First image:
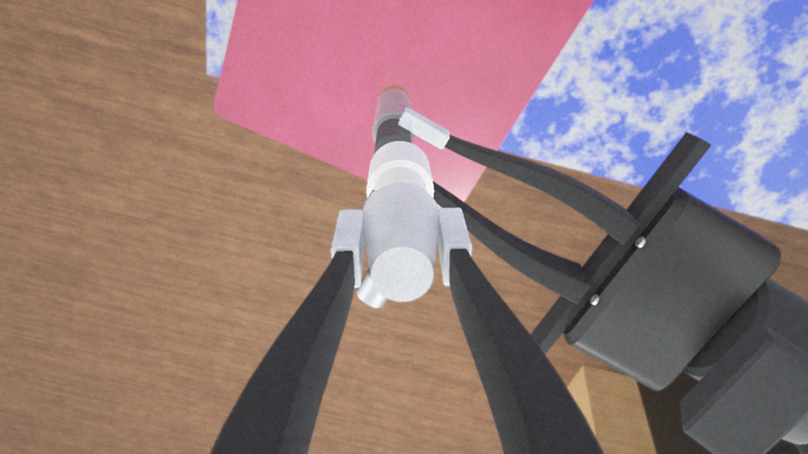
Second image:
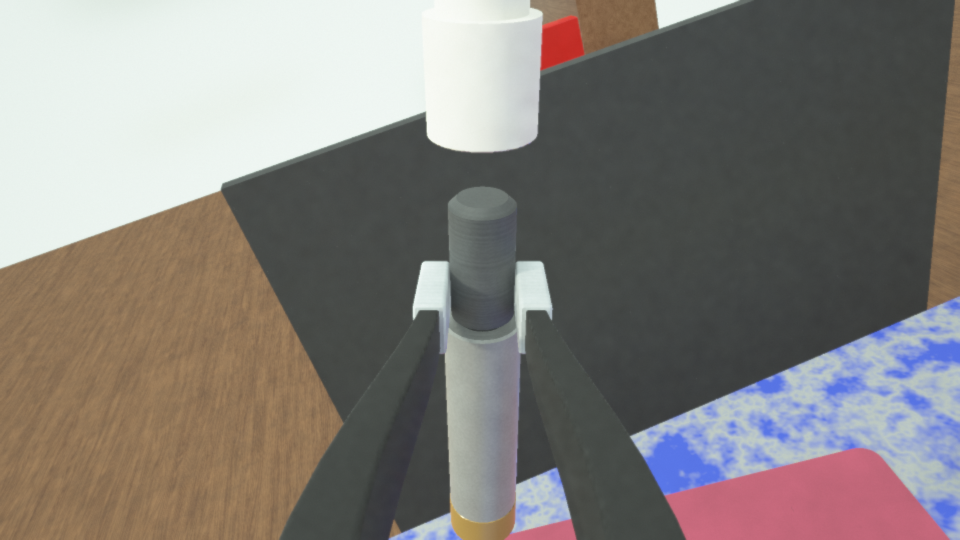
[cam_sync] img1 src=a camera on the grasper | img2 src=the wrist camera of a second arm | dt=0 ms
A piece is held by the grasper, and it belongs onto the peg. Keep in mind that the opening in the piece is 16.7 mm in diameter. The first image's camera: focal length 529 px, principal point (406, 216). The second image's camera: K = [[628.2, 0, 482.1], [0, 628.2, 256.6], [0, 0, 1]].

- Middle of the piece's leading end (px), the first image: (399, 169)
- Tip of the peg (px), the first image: (393, 154)
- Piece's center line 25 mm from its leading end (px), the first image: (400, 193)
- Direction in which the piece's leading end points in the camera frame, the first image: [-0.02, -0.40, 0.92]
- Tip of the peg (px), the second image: (482, 197)
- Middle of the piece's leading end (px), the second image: (482, 133)
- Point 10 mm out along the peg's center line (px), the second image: (482, 155)
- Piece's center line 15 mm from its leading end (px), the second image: (482, 60)
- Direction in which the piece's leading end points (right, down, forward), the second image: [0.00, 0.87, 0.50]
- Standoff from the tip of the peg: 15.9 mm
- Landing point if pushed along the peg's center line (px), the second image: (482, 202)
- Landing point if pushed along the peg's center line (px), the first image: (399, 157)
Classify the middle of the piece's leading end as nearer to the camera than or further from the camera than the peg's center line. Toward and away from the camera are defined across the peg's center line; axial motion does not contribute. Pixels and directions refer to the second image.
Nearer
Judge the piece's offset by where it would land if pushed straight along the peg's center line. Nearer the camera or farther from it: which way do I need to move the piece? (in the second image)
Farther from it.
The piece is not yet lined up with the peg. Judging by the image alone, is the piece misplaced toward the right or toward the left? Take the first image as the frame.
Toward the right
